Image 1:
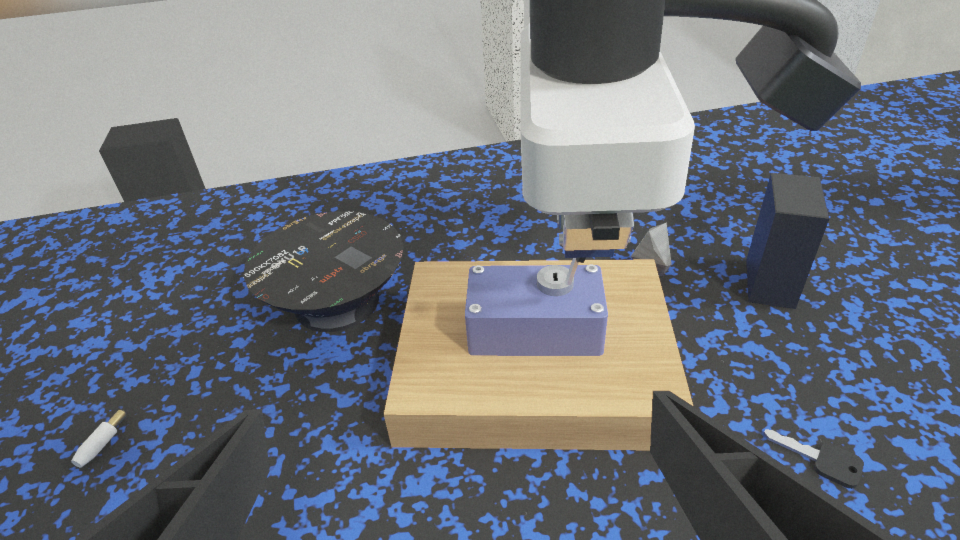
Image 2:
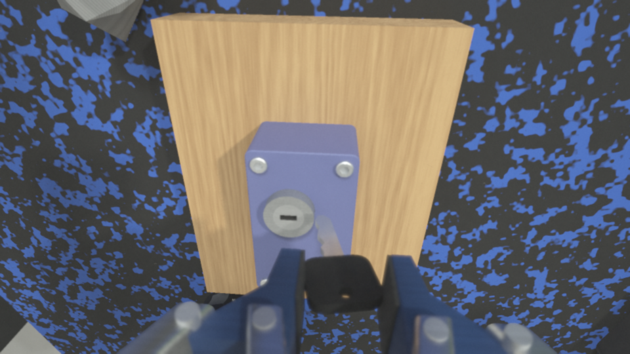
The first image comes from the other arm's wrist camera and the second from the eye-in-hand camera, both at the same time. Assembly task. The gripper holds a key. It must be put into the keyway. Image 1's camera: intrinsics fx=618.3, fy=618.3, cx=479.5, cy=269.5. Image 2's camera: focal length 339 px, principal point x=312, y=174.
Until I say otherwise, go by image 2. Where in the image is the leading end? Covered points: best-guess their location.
x=320, y=217
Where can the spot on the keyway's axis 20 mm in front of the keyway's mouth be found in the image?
x=281, y=253
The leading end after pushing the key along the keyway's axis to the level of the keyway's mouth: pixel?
x=320, y=208
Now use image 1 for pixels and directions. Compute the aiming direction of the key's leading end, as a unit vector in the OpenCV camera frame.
[-0.10, 0.62, 0.78]
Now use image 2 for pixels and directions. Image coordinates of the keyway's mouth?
x=288, y=217
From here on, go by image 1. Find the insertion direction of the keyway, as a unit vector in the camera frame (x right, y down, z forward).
[0.05, 0.77, 0.64]
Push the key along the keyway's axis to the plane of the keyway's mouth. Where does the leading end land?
x=567, y=292
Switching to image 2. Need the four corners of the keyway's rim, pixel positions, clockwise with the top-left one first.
x=279, y=214, x=297, y=215, x=297, y=220, x=280, y=219
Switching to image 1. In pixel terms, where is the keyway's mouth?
x=555, y=276
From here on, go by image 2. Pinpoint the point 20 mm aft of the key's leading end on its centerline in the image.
x=329, y=247
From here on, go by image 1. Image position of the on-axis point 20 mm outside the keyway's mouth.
x=556, y=247
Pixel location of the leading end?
x=567, y=283
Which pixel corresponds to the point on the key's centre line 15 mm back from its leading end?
x=573, y=265
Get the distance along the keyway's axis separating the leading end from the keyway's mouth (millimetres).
6
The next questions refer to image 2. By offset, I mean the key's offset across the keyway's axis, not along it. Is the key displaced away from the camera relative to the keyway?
No
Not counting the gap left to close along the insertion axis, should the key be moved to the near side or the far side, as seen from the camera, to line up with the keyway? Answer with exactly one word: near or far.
far
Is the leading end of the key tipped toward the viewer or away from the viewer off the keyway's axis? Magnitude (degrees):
11 degrees away
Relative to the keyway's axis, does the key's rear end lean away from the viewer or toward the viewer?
Toward
